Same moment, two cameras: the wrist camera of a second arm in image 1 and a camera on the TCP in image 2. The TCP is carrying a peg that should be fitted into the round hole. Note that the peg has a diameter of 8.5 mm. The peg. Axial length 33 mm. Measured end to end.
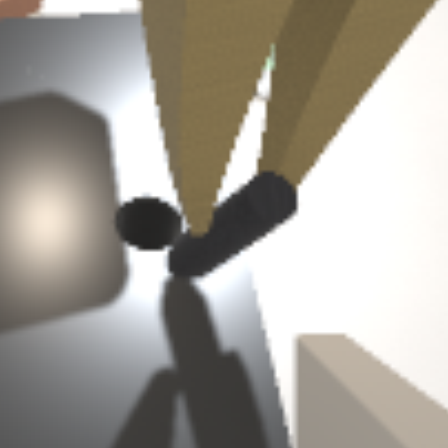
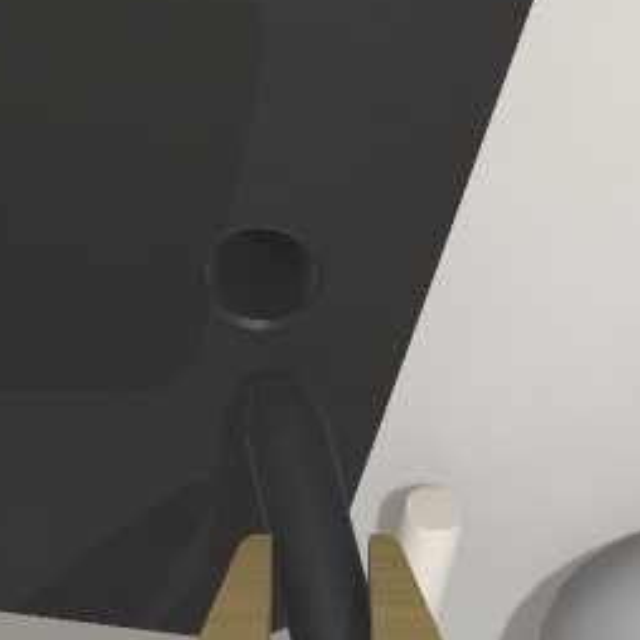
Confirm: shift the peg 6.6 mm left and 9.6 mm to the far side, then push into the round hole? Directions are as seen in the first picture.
No. Swing the peg's rear end 20 degrees left and 11 degrees to the far side, pivoting on its leading end. Then make that move, and guide it straight in.
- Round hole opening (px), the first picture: (148, 223)
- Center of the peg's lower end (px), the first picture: (180, 264)
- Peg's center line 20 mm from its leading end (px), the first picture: (232, 226)
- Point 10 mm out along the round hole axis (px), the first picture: (153, 189)
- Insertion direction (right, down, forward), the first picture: [0.02, 0.61, 0.79]
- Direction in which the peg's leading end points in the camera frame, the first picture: [-0.28, 0.36, 0.89]
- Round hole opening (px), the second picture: (261, 280)
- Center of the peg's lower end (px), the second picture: (276, 387)
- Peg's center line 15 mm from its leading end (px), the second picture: (306, 517)
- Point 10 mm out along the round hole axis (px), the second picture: (257, 346)
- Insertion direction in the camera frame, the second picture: [0.00, -0.75, 0.66]
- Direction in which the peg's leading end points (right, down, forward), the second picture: [-0.22, -0.91, 0.37]
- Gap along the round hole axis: 2.7 mm
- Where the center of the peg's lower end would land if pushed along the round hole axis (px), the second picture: (276, 370)
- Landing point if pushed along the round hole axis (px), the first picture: (178, 273)

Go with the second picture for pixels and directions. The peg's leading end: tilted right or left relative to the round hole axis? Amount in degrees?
14 degrees left

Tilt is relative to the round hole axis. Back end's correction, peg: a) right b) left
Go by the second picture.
b

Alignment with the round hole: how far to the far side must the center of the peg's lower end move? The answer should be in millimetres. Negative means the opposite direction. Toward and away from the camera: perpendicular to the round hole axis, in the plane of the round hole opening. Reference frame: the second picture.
-11.5

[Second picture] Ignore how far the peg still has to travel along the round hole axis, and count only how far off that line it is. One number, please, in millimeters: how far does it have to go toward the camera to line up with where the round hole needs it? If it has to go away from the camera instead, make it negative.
+11.5 mm

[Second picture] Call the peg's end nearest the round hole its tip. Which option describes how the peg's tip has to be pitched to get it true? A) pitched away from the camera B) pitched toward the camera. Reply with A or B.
A

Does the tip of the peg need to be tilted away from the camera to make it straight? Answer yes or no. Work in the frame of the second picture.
yes
